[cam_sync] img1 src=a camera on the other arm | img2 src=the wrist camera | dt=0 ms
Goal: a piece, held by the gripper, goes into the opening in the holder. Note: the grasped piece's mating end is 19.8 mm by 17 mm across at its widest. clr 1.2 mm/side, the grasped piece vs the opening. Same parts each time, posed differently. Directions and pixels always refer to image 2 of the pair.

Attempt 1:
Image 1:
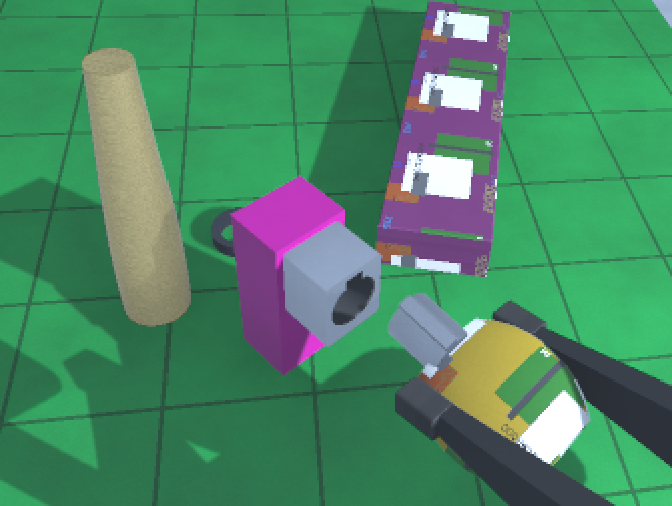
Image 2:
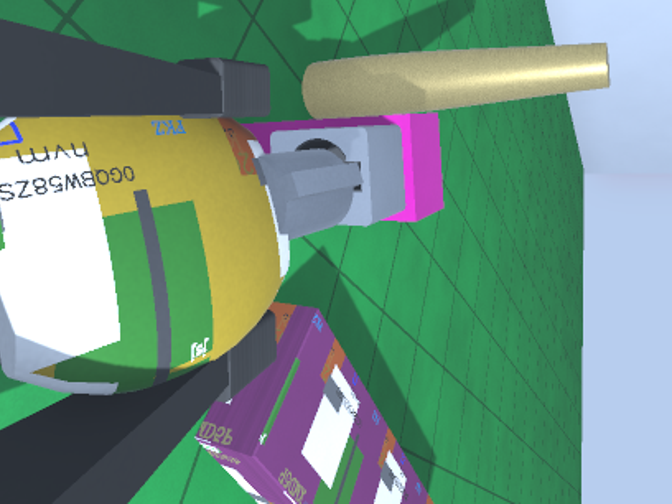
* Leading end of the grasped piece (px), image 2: (322, 187)

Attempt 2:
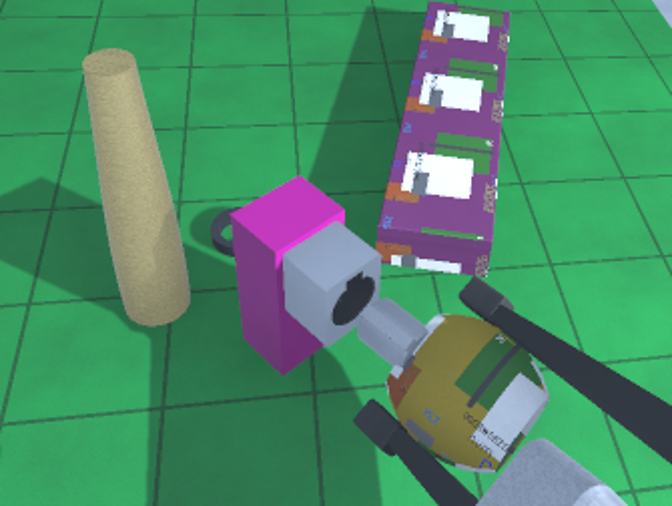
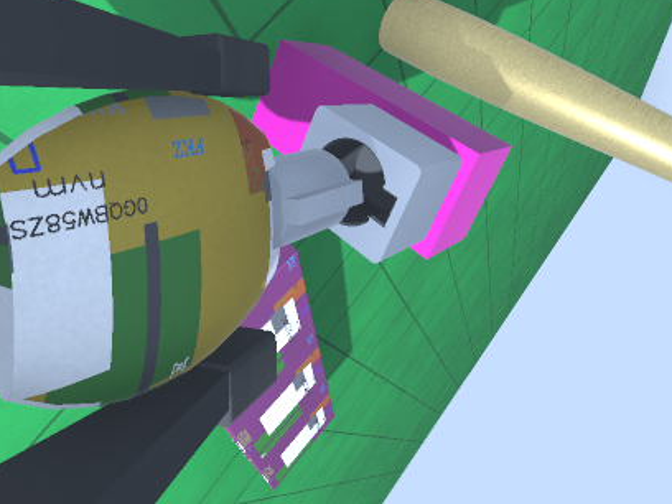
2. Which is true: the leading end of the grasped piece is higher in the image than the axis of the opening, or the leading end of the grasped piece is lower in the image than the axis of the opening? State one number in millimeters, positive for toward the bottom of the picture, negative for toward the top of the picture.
0
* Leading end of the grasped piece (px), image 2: (320, 187)

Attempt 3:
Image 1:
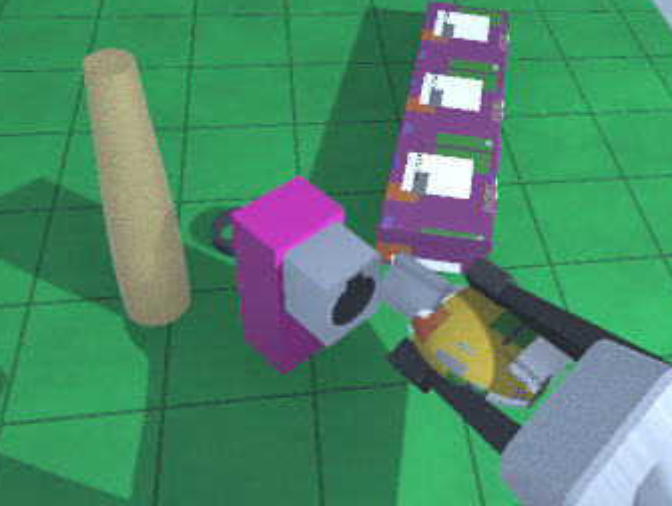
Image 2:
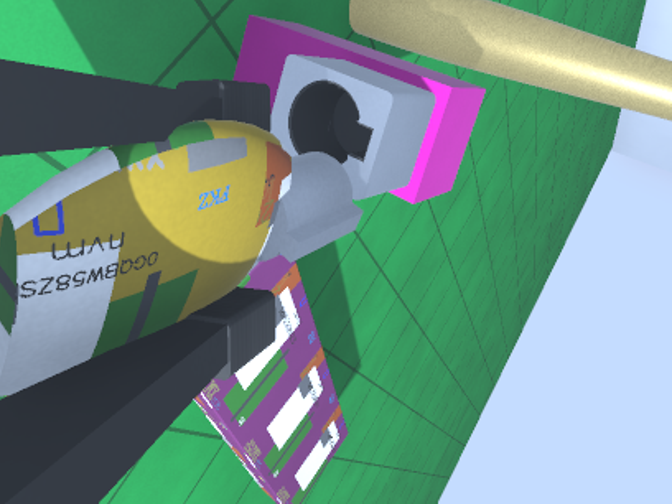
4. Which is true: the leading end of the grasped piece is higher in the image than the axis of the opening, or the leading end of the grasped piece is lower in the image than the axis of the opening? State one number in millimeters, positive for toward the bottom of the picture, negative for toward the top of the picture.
14
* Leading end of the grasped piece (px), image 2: (321, 189)

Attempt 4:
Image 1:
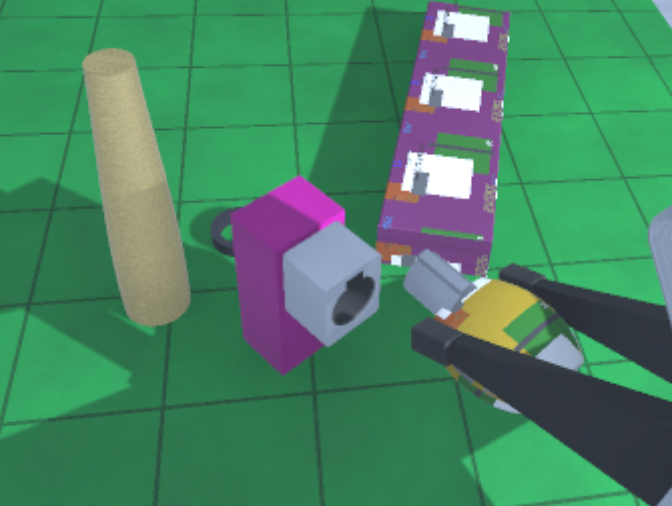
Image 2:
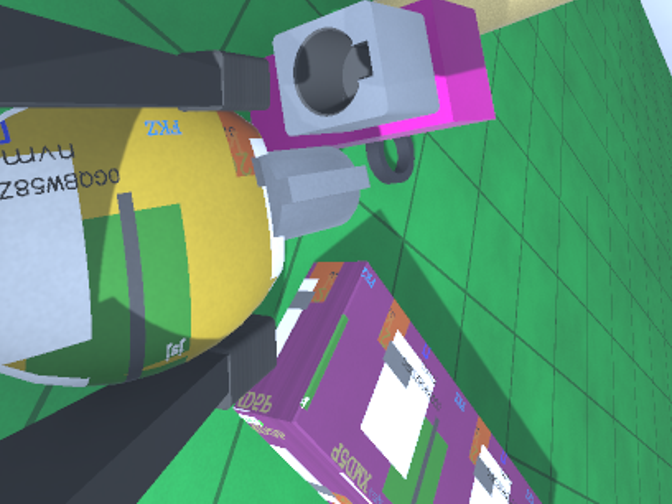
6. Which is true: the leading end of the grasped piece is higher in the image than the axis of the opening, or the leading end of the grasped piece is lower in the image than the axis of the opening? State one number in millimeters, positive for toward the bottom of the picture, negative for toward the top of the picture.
25
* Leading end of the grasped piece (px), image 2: (331, 185)
